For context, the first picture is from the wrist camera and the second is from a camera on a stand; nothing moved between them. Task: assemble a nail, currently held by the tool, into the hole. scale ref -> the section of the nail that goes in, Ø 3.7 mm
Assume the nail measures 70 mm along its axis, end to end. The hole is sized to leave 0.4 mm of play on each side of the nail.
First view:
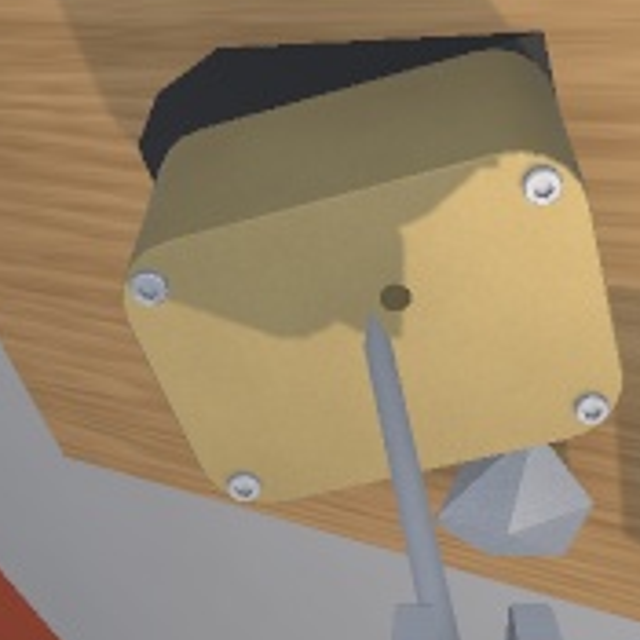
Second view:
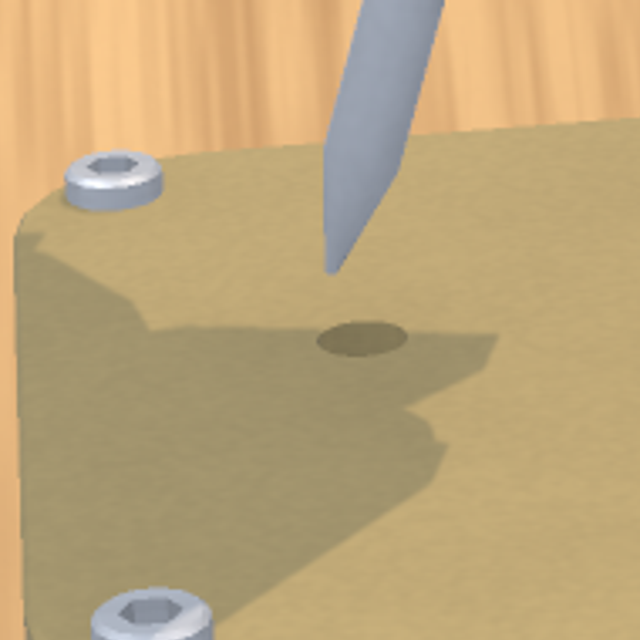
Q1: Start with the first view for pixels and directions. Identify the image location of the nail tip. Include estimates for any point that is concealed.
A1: [370, 313]
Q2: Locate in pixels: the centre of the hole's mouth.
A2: [395, 298]
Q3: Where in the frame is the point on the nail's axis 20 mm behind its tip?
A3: [397, 434]
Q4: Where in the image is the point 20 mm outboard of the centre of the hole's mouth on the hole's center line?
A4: [398, 384]
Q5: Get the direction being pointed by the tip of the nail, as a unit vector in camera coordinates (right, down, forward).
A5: [-0.16, -0.80, 0.58]
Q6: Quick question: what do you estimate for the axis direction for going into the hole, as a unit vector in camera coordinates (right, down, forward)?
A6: [0.00, -0.61, 0.79]
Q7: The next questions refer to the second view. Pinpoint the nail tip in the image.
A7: [330, 273]
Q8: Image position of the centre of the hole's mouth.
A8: [362, 338]
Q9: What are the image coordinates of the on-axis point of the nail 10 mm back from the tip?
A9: [385, 69]
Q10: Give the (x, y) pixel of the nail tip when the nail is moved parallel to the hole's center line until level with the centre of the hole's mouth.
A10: [336, 366]
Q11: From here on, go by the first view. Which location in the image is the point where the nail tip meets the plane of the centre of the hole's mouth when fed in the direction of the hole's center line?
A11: [370, 294]
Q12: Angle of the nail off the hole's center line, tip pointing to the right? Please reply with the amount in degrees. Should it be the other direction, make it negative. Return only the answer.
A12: -9
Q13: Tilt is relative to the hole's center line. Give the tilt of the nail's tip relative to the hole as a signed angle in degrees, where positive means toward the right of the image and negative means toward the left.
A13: -9°
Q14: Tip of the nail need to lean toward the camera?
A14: No
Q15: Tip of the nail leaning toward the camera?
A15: Yes
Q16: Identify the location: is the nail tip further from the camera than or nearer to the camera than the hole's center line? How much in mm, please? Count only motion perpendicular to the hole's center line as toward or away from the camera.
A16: 1 mm nearer
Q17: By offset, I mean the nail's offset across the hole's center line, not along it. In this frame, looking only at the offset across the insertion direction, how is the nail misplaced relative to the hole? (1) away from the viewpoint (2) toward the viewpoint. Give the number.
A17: 2
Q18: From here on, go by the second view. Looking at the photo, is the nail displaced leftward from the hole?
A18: Yes
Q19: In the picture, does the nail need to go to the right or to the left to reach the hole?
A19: It needs to go to the right.
